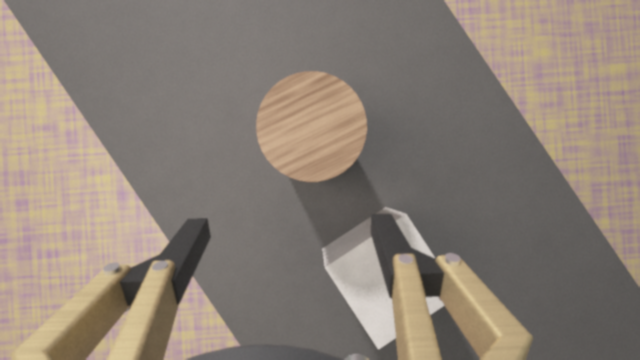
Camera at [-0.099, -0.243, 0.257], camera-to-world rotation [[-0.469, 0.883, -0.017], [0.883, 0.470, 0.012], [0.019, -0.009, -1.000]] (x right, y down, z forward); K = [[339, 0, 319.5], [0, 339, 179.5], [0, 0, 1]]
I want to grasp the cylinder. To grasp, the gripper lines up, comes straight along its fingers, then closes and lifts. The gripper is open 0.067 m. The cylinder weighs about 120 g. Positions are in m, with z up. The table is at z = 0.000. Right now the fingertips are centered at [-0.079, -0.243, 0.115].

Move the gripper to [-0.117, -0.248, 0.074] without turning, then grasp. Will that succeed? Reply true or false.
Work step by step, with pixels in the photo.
Open fingertips: [258, 150] and [382, 147]
Their height above the table: 0.074 m
Way in: clear.
The fingers overlap it by 0.028 m from their tips.
Width at the pads: 0.050 m
Once gripped, the pads press on it about 10° from head-on.
Weight: about 120 g
Center of mass: [312, 139]
The pads can hold that.
Answer: true

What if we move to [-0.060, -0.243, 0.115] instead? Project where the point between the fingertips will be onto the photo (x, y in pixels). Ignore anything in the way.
[269, 265]
